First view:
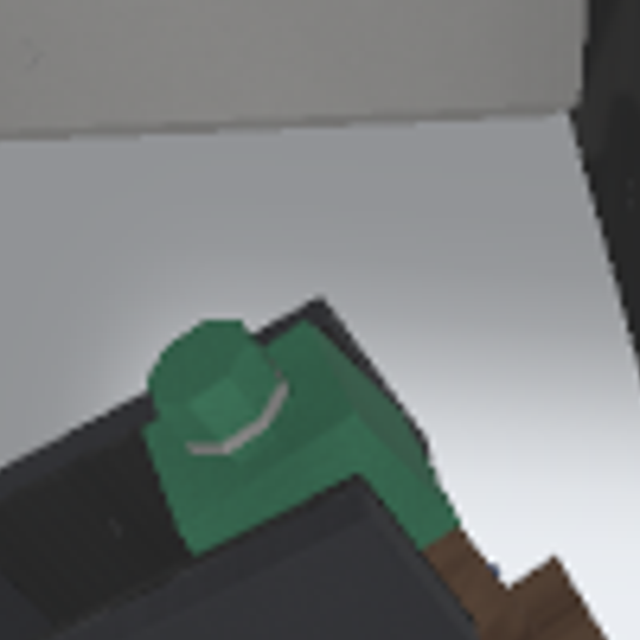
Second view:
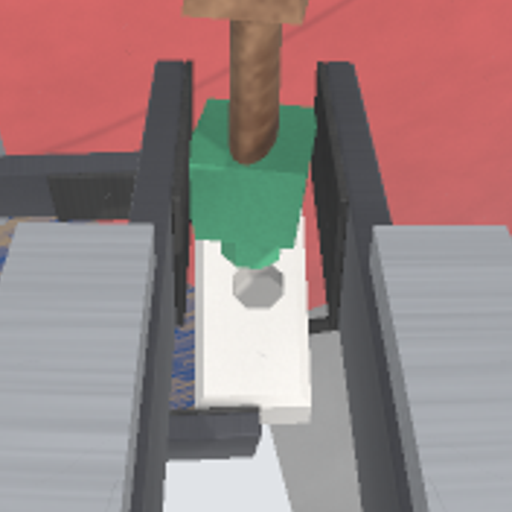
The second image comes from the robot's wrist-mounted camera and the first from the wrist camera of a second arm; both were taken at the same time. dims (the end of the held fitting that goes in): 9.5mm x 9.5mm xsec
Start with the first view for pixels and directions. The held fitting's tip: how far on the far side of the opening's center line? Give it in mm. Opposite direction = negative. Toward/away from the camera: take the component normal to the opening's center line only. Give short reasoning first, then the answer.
The first view: tip at (195, 360), opening at (242, 68)
The second view: tip at (251, 252), opening at (258, 285)
Let g be the gap along the axis, d the offset away from the first view's camera, and s the offset to the right in the first view
s ≈ -4.1 mm
In the first view it looks 23.7 mm out along the axis: 0.9 g - 0.43 d - 0.01 s = 23.7
In the second view it looks -0.7 mm across the axis (right is positive): 1.0 d - 0.01 s = -0.7
Solving: g = 25.9 mm, d = -0.7 mm
Answer: -0.7

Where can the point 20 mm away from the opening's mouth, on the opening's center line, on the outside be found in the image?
(245, 293)

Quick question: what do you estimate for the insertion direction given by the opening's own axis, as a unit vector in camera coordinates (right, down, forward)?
[-0.02, -0.91, -0.42]

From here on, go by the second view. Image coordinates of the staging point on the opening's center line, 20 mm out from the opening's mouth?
(255, 243)

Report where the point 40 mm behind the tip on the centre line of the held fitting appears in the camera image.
(256, 25)

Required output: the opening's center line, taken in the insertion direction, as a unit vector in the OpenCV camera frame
[0.02, 0.46, 0.89]

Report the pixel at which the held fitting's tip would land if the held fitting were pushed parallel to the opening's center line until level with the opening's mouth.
(256, 305)

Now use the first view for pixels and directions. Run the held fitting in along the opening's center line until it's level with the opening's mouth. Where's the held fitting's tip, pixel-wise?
(188, 73)

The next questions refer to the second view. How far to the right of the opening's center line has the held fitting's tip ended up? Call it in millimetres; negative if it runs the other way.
-0.7
